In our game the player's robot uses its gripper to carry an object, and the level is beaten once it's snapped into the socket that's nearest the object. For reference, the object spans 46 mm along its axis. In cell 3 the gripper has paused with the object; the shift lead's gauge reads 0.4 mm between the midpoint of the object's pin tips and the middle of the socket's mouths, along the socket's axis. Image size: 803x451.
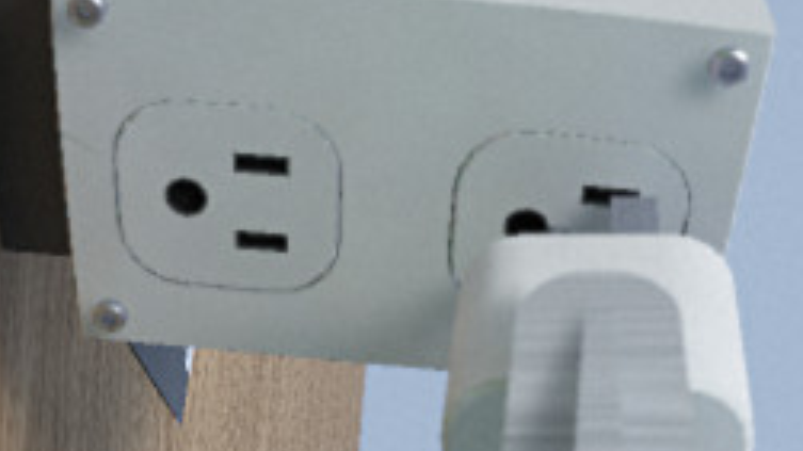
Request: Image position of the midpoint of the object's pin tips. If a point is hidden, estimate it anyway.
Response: [597, 238]

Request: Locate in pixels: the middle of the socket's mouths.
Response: [567, 232]

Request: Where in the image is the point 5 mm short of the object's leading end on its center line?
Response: [597, 258]

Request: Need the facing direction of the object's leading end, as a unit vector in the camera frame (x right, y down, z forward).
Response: [0.00, -0.63, 0.78]

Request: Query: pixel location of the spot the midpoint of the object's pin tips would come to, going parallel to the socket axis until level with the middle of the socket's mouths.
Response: [596, 236]

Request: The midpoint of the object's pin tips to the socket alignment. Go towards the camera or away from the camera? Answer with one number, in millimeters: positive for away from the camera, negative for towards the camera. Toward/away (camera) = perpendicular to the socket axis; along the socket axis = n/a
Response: -0.9

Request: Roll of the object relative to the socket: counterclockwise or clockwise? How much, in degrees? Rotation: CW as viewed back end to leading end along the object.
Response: counterclockwise, 8.1 degrees

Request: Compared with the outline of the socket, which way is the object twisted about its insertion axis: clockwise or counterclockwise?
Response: It's twisted counterclockwise.
